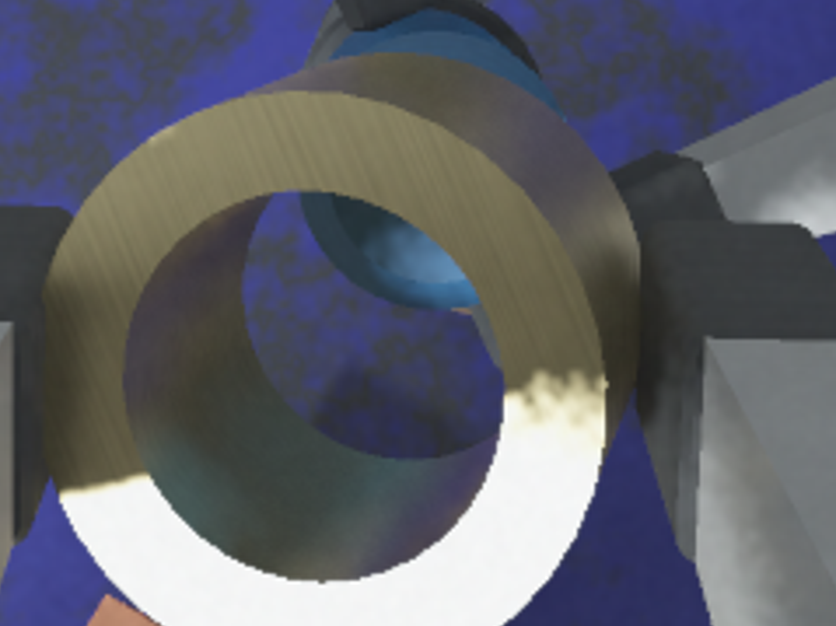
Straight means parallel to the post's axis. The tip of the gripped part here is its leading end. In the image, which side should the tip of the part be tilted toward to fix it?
Left

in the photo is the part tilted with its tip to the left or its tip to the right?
right

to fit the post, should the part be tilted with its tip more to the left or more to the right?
left

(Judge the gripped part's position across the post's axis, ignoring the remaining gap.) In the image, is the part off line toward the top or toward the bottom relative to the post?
Toward the bottom

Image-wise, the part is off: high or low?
Low

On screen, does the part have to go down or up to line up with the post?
Up

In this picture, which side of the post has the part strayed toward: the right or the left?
It has strayed toward the left.

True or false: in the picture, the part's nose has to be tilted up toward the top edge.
False

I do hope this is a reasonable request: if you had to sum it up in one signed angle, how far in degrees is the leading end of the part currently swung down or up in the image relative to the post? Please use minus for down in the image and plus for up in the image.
+2°
